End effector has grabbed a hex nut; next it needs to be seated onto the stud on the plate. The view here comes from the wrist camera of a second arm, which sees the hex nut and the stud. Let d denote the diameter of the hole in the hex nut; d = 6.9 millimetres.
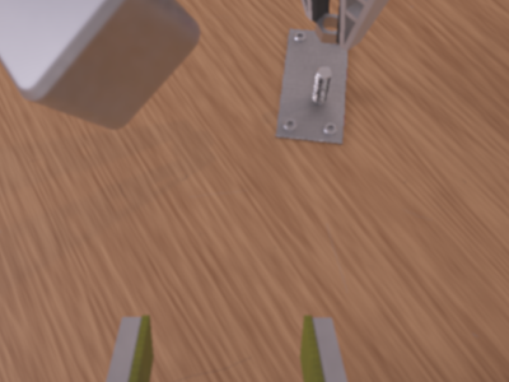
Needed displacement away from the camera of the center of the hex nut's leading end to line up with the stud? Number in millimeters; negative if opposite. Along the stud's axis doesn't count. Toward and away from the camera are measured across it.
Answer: 0.6
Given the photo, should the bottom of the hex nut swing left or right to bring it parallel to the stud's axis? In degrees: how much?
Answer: 0°
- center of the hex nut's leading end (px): (330, 34)
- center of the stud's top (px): (324, 72)
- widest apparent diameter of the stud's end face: 15 px
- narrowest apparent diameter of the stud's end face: 12 px
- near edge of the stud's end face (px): (323, 77)
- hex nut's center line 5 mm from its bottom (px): (332, 24)
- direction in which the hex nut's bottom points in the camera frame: [0.04, 0.52, 0.85]
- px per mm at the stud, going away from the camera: 2.0
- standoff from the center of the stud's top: 22.4 mm
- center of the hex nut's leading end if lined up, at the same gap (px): (331, 33)
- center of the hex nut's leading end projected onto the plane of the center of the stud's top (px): (323, 73)
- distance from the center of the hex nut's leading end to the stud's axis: 0.7 mm
